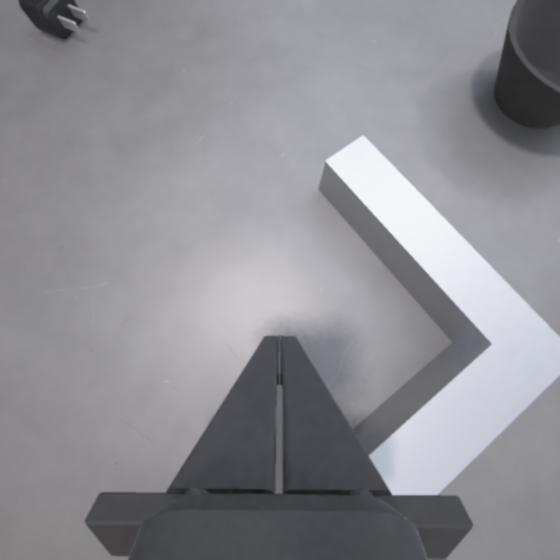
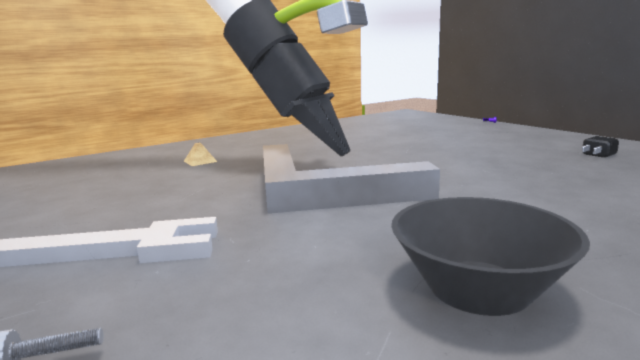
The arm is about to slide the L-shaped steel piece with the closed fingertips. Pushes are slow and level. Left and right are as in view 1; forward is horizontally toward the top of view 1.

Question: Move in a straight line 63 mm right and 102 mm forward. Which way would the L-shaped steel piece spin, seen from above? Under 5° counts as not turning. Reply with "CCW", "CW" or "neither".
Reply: CW

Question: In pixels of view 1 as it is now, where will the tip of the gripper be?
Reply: (385, 165)

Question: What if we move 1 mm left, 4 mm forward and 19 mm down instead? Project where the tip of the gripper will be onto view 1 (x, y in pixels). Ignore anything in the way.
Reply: (278, 333)
